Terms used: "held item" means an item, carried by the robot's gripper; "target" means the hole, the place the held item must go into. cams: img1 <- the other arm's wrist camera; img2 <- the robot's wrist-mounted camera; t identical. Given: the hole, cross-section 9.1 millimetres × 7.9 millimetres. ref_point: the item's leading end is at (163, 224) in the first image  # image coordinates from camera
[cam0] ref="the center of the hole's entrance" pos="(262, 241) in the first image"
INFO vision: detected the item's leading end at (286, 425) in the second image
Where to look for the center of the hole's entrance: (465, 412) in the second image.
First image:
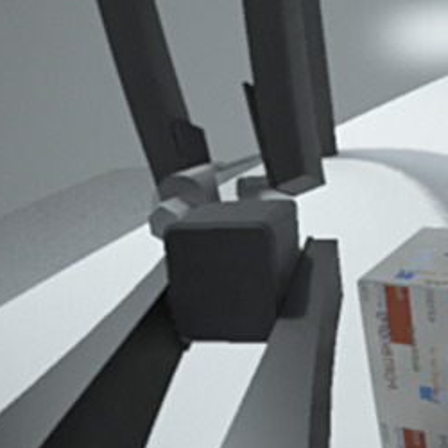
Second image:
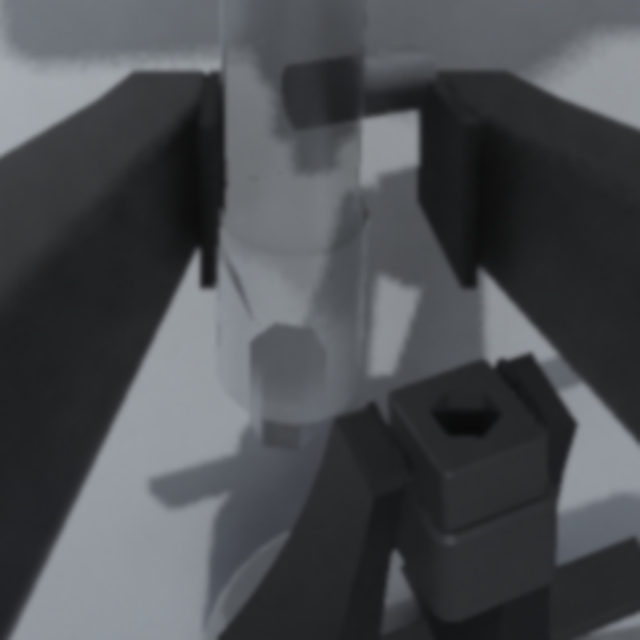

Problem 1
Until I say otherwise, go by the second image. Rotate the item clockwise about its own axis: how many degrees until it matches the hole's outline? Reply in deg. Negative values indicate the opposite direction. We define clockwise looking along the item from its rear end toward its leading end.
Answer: -3

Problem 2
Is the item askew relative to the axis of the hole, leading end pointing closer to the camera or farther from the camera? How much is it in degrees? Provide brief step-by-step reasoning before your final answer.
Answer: If it were straight, the item would be seen about 44° from end-on
It's seen about 47° from end-on
Its rear end leans 47 - 44 = 3° farther from the camera, so its leading end points closer to the camera
Final answer: Closer, 3°

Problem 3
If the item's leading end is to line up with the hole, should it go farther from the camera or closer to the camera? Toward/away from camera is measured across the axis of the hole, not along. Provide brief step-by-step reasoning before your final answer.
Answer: The second image: leading end at (286, 425), hole at (465, 412)
The first image: leading end at (163, 224), hole at (262, 241)
Let g be the gap along the axis, d the offset away from the second image's camera, and s the offset to the right in the second image
s ≈ -21.6 mm
In the second image it looks -2.0 mm out along the axis: 0.7 g + 0.71 d + 0.06 s = -2.0
In the first image it looks -17.6 mm across the axis (right is positive): 0.94 d + 0.34 s = -17.6
Solving: g = 10.1 mm, d = -10.9 mm
Final answer: Farther
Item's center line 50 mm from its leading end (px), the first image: (248, 185)
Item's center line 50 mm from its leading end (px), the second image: (292, 43)
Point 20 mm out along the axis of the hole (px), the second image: (463, 289)
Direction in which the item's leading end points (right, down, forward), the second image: [0.00, 0.90, 0.44]
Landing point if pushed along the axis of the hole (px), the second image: (292, 486)
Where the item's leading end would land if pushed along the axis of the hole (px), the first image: (143, 236)

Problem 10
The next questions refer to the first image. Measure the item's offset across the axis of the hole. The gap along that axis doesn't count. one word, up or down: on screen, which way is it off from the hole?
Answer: up

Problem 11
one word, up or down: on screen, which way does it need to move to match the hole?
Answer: down
